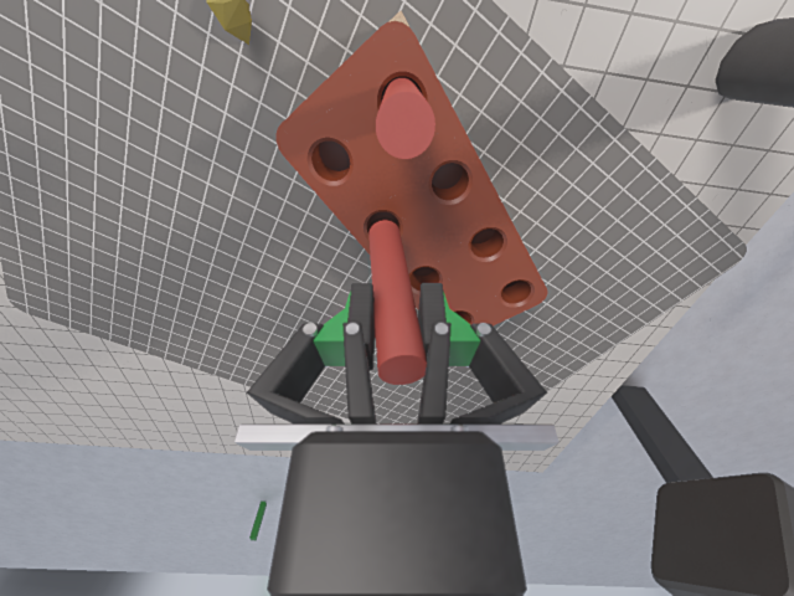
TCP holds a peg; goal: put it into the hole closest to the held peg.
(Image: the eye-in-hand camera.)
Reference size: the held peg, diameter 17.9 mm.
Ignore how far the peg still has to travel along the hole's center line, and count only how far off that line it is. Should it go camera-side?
No.

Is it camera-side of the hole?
Yes.

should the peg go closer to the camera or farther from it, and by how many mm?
farther from the camera, 2.2 mm

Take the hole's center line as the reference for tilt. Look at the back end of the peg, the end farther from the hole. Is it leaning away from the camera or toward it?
Away

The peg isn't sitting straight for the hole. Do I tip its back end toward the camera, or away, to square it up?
Toward

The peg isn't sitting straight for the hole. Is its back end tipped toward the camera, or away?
Away

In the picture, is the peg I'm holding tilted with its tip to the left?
Yes
